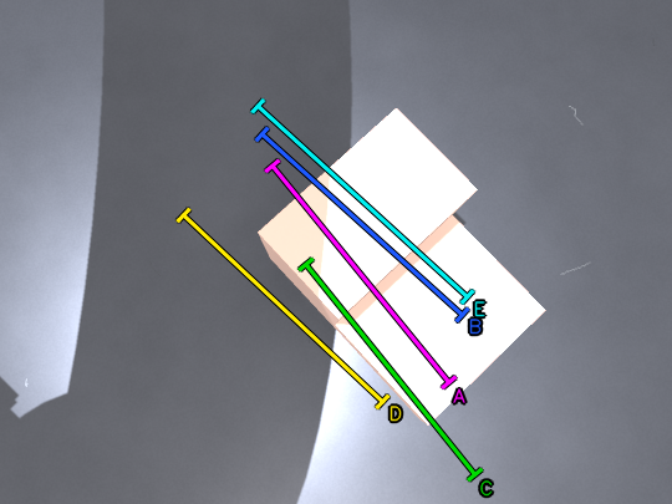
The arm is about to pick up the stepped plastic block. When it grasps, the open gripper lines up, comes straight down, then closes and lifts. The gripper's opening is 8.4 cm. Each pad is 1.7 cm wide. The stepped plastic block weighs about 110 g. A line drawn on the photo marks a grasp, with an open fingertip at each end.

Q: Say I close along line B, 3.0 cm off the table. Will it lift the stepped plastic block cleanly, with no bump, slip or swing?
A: Yes.
